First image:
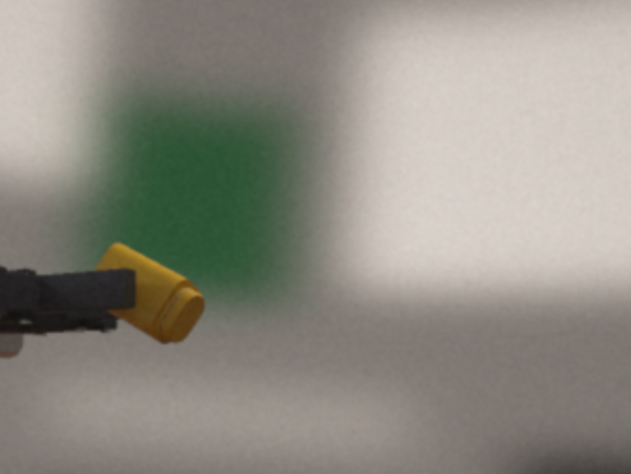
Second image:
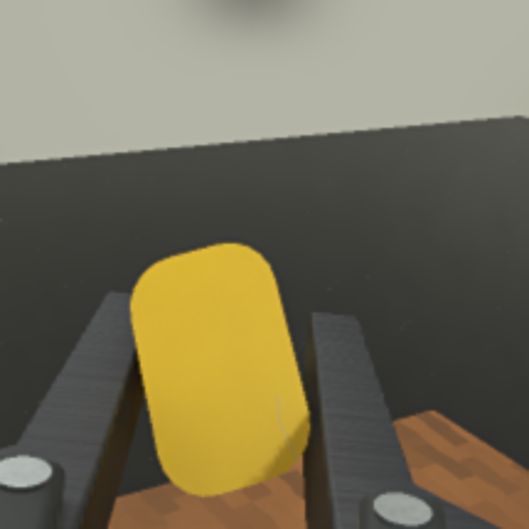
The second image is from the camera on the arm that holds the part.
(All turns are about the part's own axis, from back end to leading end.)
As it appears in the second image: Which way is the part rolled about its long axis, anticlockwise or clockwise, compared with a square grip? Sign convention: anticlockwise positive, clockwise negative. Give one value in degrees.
20

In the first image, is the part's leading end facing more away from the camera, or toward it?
Toward
